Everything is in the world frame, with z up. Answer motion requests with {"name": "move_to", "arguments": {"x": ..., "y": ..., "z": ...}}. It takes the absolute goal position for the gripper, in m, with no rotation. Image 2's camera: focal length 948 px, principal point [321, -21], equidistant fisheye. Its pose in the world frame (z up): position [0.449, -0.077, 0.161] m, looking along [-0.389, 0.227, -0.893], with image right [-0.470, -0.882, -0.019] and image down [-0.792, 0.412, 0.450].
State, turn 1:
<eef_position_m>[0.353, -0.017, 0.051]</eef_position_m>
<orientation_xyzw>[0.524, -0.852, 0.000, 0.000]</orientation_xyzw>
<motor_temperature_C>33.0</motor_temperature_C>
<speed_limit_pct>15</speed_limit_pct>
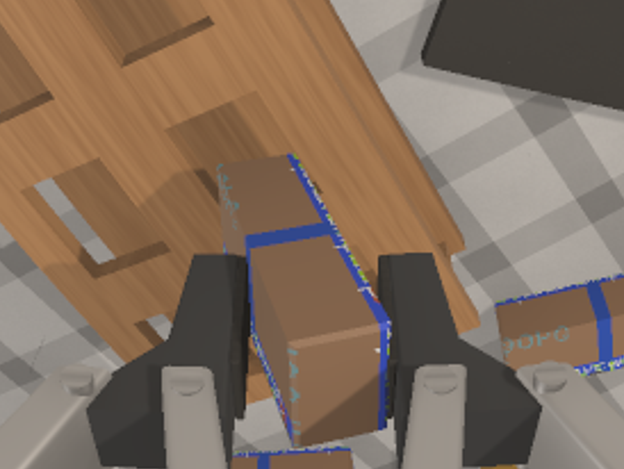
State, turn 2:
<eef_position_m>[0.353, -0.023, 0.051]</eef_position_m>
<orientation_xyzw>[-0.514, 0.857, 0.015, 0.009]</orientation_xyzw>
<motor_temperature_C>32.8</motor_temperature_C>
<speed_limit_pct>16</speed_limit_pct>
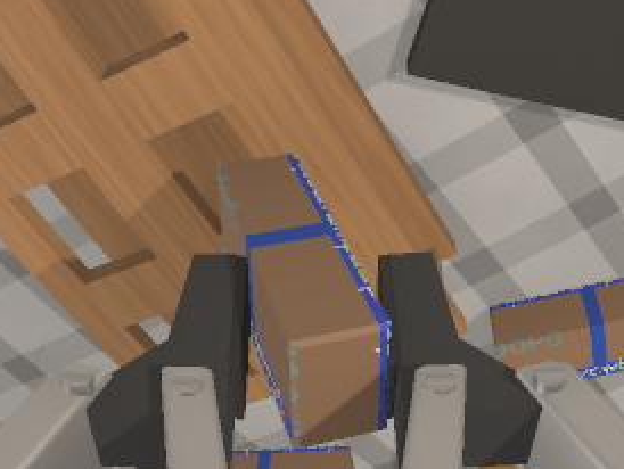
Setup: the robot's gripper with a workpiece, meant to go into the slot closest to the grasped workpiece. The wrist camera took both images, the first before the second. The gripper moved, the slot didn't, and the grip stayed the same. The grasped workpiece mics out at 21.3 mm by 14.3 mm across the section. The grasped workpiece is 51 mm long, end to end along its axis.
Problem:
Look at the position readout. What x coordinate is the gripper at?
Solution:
0.353 m
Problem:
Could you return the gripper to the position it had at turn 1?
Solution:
{"name": "move_to", "arguments": {"x": 0.353, "y": -0.017, "z": 0.051}}
